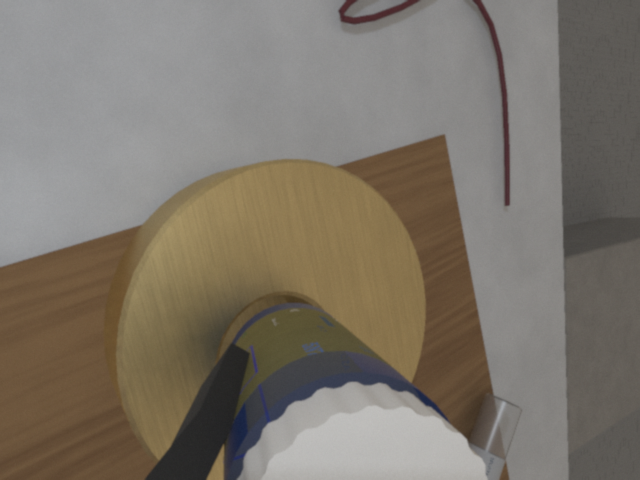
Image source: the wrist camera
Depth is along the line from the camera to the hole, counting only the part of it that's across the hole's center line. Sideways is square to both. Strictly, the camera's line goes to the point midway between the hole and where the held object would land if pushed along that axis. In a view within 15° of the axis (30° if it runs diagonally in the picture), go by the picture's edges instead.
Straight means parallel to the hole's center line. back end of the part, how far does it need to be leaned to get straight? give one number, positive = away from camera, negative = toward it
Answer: +18°

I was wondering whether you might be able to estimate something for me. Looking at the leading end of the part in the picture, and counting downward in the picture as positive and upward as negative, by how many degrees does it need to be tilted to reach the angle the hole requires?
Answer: +10°

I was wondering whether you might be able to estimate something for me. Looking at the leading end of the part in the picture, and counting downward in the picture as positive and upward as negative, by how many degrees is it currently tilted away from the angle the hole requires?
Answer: -10°

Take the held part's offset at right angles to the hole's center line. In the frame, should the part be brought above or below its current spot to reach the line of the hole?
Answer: Above

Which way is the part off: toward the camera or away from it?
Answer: Toward the camera, 1 mm.

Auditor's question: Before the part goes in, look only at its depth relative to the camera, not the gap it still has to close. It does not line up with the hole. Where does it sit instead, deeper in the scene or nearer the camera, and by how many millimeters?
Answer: Nearer the camera, 1 mm
